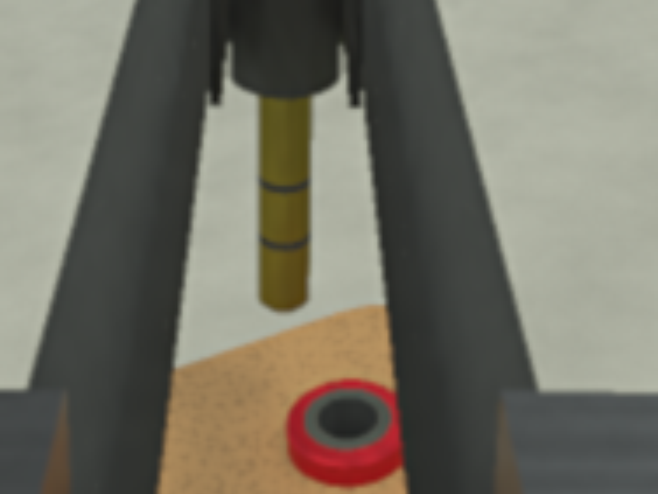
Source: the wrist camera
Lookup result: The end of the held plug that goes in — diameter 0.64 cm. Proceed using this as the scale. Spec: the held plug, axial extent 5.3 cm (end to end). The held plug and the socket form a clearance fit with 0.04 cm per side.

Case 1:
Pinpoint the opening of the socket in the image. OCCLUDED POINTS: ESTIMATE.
[347, 418]
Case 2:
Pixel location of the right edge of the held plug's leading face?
[302, 302]
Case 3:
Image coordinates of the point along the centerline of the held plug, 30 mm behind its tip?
[285, 73]
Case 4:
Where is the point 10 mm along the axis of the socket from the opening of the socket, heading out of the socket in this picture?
[342, 343]
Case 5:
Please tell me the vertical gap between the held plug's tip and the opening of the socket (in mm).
9.8 mm
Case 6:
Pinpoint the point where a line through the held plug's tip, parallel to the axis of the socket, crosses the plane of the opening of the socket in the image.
[289, 371]
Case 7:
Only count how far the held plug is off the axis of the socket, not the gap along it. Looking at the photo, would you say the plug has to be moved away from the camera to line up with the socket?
No
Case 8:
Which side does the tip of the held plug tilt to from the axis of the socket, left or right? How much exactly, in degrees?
Left, 4.4 deg
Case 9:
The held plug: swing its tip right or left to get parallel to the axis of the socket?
Right
